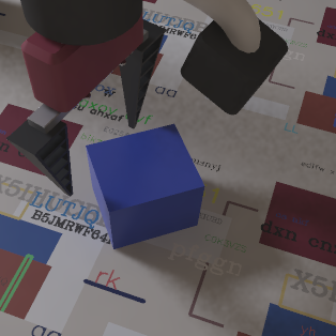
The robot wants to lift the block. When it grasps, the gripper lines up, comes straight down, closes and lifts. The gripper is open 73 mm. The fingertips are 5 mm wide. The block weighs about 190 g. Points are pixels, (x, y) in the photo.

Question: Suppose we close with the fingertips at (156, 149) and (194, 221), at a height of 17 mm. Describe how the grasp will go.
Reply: It's held firmly, and lifts cleanly.
